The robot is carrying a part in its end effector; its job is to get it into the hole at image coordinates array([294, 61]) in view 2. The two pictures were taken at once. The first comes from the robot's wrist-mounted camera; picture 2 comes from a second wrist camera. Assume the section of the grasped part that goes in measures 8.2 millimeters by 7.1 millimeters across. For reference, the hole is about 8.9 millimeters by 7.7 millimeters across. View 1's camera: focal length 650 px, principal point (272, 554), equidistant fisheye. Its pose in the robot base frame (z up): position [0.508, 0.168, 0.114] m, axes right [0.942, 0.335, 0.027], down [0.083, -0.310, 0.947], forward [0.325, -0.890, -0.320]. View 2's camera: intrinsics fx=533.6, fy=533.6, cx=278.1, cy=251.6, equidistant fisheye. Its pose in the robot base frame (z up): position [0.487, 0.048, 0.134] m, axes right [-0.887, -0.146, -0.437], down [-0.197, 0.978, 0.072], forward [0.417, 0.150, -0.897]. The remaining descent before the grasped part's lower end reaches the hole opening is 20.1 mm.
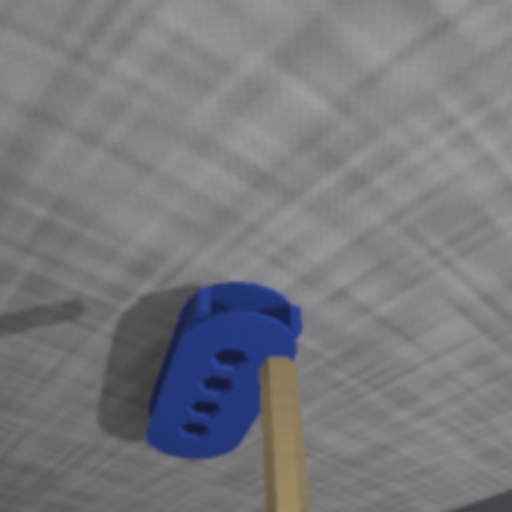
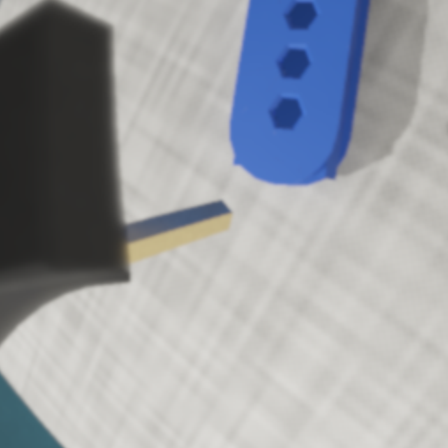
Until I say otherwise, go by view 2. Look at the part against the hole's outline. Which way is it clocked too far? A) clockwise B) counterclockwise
B
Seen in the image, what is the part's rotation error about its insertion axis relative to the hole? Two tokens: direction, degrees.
anticlockwise 20
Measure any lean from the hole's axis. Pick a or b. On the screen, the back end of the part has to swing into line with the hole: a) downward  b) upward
b
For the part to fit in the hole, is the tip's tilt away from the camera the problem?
Yes
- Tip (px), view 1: (278, 366)
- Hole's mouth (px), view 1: (216, 386)
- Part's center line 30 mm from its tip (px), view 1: (285, 481)
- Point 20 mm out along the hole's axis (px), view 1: (215, 448)
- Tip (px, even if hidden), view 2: (219, 215)
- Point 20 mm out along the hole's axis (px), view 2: (257, 40)
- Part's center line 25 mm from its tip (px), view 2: (150, 235)
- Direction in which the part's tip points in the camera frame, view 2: [0.43, -0.21, 0.88]
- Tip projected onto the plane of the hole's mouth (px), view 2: (260, 214)
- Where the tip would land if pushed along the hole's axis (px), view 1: (275, 297)
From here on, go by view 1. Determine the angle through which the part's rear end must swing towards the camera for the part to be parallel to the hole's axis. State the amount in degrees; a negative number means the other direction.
-8
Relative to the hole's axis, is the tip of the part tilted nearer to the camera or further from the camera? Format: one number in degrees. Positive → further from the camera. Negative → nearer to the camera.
+8
